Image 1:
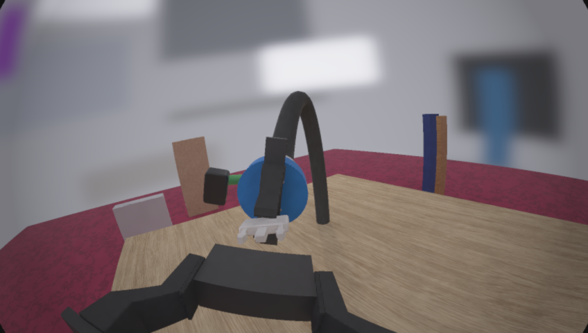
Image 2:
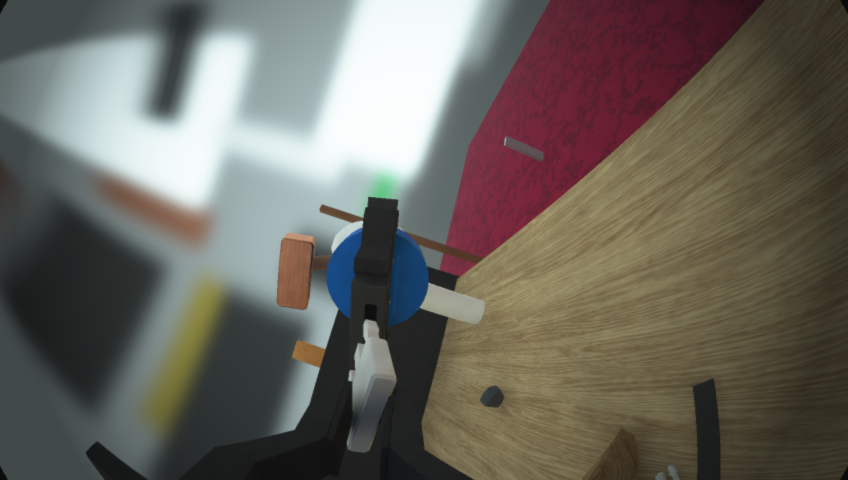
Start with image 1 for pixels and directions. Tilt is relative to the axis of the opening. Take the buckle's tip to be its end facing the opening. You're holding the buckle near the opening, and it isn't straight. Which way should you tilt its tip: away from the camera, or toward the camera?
away
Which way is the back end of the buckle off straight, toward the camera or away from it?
Away from the camera, by 10°.
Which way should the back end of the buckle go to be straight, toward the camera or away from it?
Toward the camera, by 10°.
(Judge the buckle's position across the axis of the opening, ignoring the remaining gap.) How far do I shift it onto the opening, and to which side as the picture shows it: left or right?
6 mm to the right
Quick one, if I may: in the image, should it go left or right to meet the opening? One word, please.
right
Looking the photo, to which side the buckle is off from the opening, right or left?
Left
